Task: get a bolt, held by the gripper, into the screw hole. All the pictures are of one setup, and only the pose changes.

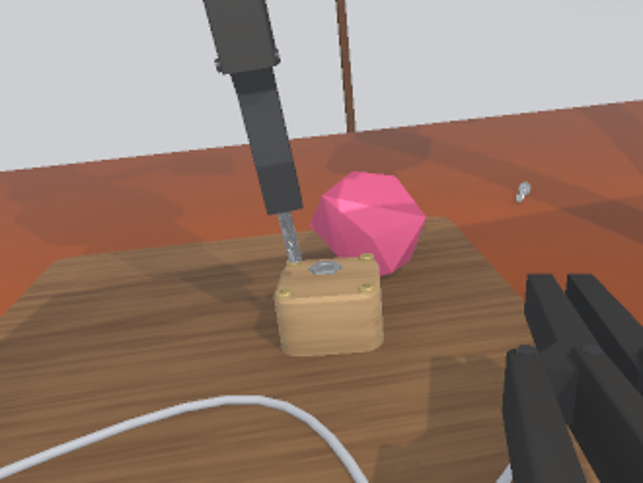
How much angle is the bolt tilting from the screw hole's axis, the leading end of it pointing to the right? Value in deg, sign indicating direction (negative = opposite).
5.3
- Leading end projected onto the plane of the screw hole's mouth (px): (298, 278)
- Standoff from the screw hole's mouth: 8.8 mm

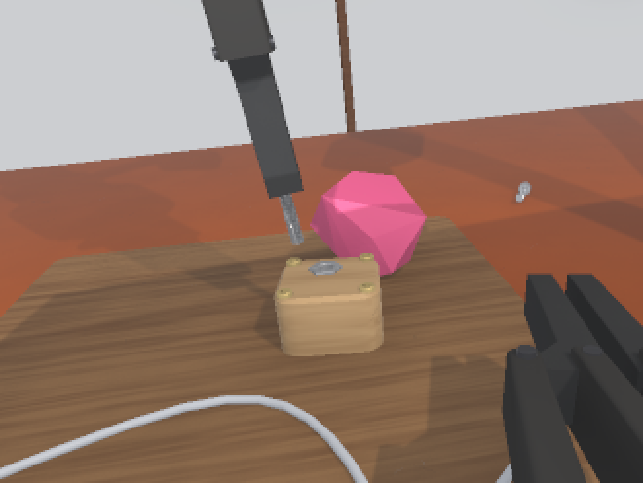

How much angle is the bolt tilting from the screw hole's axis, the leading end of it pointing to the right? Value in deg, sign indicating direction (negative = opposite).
7.5
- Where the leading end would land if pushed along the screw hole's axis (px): (301, 269)
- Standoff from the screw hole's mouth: 13.5 mm

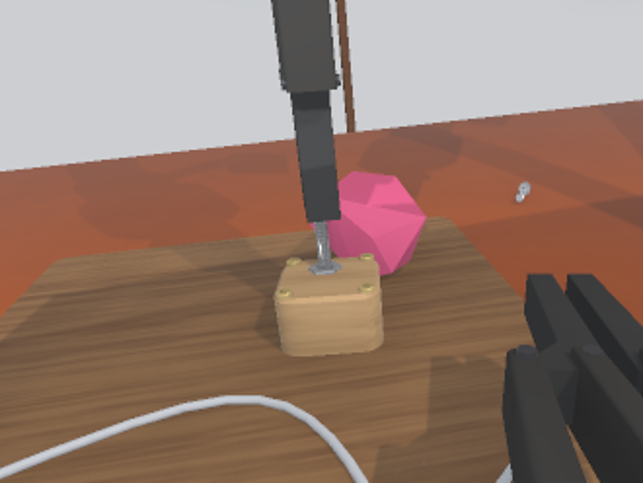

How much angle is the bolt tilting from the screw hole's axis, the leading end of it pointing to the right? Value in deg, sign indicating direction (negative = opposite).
0.0
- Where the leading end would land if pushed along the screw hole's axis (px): (325, 266)
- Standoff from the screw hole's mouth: 0.1 mm

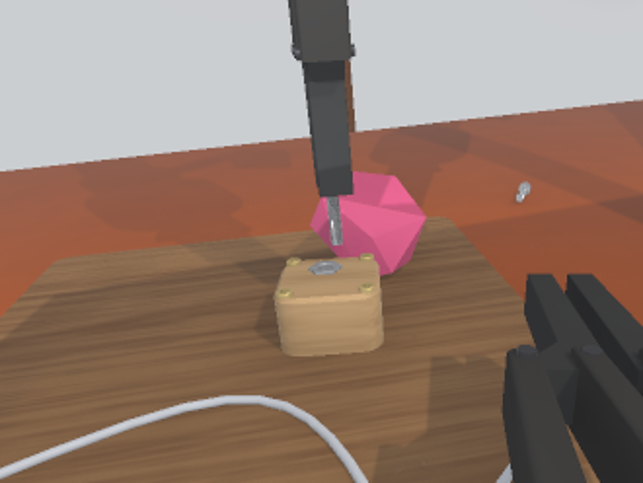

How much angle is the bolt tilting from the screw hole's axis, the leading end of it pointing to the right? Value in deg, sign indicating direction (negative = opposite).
0.2
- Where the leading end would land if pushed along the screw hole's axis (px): (339, 263)
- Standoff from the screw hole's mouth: 10.0 mm

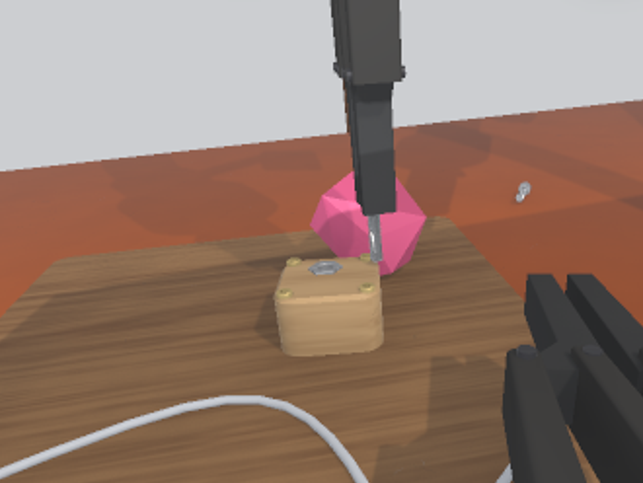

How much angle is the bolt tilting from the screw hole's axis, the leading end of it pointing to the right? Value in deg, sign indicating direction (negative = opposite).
0.0
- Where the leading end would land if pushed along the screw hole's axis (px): (377, 262)
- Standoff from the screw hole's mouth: 1.6 mm

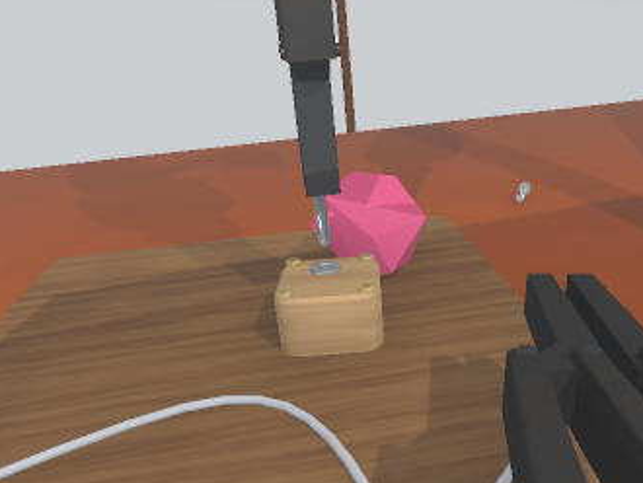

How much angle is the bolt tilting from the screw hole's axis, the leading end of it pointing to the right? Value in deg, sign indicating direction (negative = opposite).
0.0
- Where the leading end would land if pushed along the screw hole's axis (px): (327, 263)
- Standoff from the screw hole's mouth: 10.5 mm
